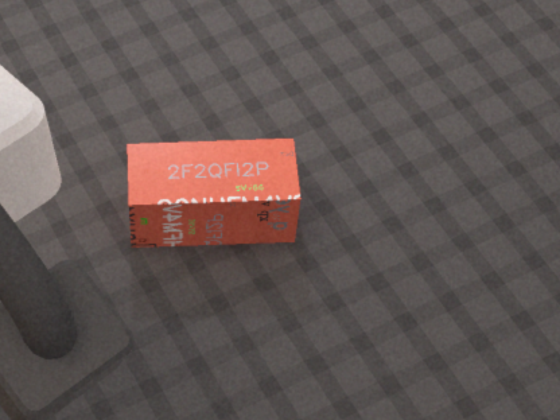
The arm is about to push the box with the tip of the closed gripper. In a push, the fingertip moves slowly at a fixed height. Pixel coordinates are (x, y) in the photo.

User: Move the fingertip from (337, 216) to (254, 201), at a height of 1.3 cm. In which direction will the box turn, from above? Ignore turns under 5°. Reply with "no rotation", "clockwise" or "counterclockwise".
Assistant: no rotation
